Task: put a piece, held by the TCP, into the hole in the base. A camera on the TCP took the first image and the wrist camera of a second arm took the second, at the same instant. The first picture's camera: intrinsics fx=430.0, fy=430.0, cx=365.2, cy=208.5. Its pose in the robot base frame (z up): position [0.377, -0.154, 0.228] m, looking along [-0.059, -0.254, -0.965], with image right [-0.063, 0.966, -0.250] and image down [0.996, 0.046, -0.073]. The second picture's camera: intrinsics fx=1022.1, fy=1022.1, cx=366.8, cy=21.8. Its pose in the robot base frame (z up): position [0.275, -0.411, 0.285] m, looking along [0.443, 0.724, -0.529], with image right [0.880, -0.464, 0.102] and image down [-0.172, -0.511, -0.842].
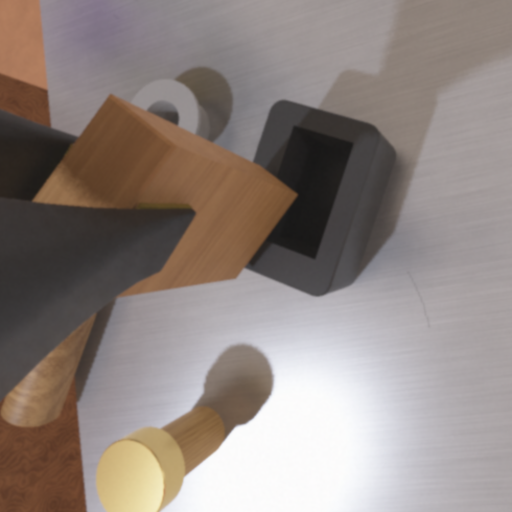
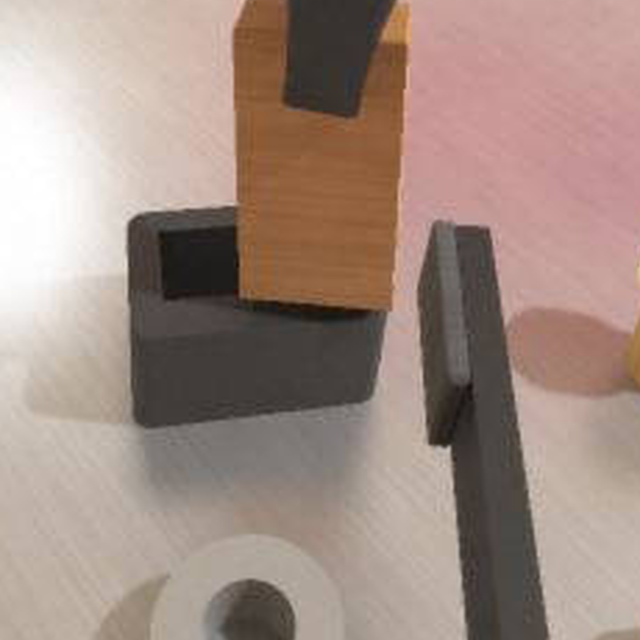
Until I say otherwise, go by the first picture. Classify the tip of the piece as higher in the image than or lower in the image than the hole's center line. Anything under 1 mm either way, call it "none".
lower
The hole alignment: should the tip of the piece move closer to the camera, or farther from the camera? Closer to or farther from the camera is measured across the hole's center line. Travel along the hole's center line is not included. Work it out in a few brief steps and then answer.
The first picture: leading end at (248, 221), hole at (304, 191)
The second picture: leading end at (320, 280), hole at (245, 257)
Let g be the gap along the axis, d the offset away from the first picture's camera, and s the offset downward in the first picture
s ≈ 15.5 mm
In the first picture it looks 17.2 mm out along the axis: 0.4 g + 0.91 d - 0.1 s = 17.2
In the second picture it looks -5.5 mm out along the axis: 0.7 g - 0.68 d + 0.22 s = -5.5
Solving: g = 5.1 mm, d = 18.4 mm
Answer: closer
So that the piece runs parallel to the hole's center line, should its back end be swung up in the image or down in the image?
down
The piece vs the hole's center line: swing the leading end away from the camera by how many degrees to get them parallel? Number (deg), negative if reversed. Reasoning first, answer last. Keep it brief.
Leading end at (248, 221)
50 mm back along its center line: (173, 210)
If it were straight, that would be at (156, 213)
The difference has a component of 15.2 px closer to the camera
At about 3.07 px/mm, that's 15.2 / 3.07 = 5.0 mm
Its back end leans asin(5.0 / 50) = 6° that way, so its leading end points farther from the camera
Answer: -6
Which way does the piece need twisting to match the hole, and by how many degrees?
Counterclockwise, 18°
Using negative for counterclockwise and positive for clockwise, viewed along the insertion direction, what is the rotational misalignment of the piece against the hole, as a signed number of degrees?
+18°
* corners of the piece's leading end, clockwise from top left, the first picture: (260, 168), (296, 195), (236, 276), (202, 247)
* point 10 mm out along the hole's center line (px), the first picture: (293, 188)
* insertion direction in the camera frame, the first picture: [0.25, 0.07, 0.97]
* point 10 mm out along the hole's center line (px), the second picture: (247, 231)
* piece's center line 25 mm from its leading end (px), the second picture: (321, 206)
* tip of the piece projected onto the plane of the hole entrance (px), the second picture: (318, 294)
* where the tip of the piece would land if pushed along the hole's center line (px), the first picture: (255, 222)
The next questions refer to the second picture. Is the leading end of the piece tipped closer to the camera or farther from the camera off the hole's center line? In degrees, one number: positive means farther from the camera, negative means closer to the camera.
-5
